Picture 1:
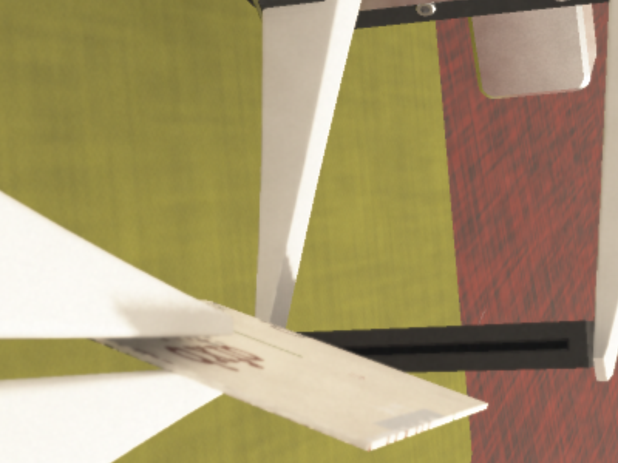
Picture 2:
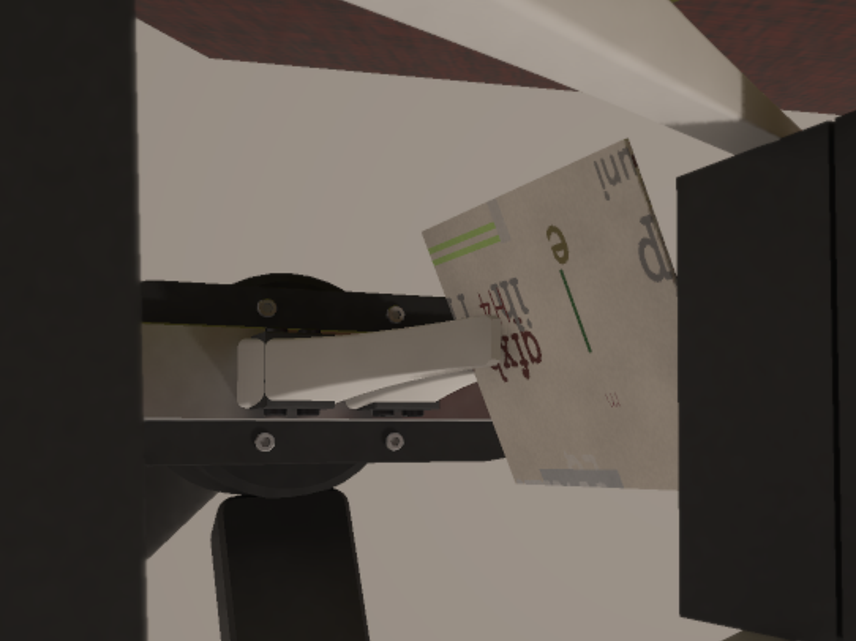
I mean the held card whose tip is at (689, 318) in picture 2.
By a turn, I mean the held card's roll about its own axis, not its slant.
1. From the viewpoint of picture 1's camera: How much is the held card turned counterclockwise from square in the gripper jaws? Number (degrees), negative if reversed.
-22
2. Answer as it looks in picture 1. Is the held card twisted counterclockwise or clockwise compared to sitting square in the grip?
Clockwise
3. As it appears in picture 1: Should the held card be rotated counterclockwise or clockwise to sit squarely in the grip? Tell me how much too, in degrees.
Counterclockwise, 22°
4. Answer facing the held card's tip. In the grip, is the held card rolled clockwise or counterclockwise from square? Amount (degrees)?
Counterclockwise, 22°
